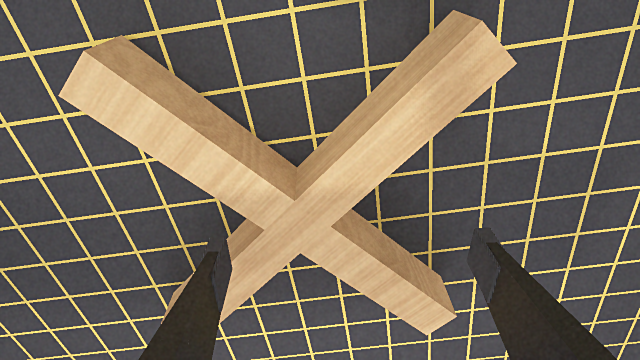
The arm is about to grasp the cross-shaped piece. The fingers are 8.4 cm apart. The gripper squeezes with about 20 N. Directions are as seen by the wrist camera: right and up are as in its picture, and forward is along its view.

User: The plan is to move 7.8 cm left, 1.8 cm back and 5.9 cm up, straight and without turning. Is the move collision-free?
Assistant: No

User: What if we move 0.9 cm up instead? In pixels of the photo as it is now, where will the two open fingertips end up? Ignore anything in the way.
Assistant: (229, 228) and (469, 220)

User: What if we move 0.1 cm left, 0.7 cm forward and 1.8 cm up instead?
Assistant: (231, 201) and (459, 193)
